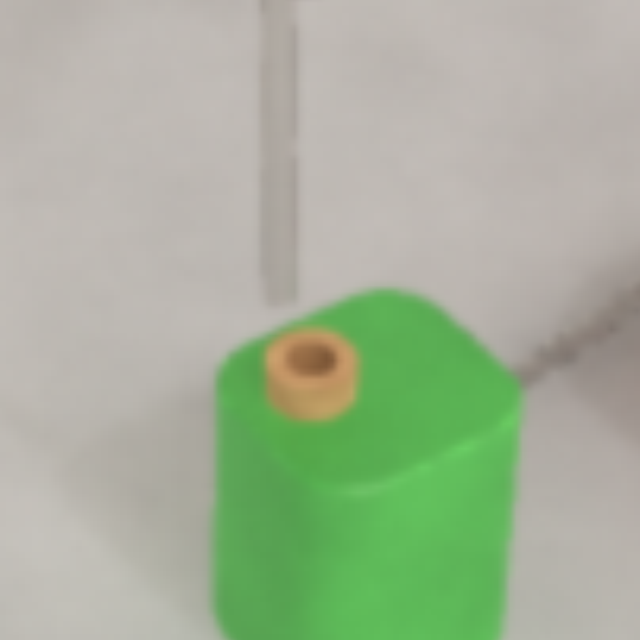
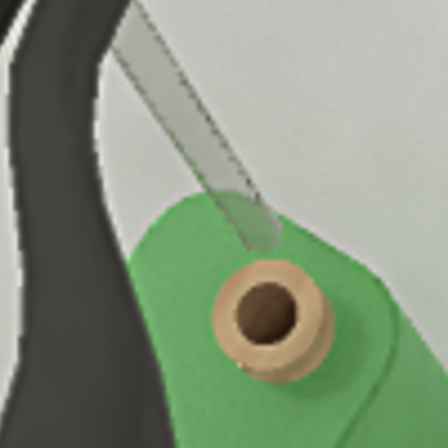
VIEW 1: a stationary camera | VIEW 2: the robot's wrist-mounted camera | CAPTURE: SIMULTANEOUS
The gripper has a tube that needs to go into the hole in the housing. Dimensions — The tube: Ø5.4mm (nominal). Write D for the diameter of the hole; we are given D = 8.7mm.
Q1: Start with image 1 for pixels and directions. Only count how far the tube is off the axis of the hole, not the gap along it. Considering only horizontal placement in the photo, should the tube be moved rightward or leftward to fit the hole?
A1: It should be moved rightward.

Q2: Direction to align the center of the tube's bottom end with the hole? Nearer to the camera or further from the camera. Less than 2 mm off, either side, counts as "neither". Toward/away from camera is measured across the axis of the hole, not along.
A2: further

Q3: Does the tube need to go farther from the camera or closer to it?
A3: Farther from the camera, by 3.4 mm.

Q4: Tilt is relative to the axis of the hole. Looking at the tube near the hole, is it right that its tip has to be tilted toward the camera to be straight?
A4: Yes

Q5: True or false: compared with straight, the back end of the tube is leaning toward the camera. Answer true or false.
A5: true
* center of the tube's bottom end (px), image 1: (279, 296)
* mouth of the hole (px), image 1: (311, 359)
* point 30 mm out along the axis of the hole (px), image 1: (315, 222)
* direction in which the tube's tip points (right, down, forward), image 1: [-0.01, 0.71, 0.71]
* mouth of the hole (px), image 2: (266, 313)
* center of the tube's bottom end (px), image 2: (261, 233)
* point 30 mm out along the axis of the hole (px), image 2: (198, 238)
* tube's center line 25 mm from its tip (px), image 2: (204, 148)
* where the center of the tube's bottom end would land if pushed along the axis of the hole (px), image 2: (296, 275)
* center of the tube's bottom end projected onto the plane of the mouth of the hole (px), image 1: (277, 372)

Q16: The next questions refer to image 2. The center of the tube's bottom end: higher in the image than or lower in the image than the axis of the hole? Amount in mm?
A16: 5.4 mm higher
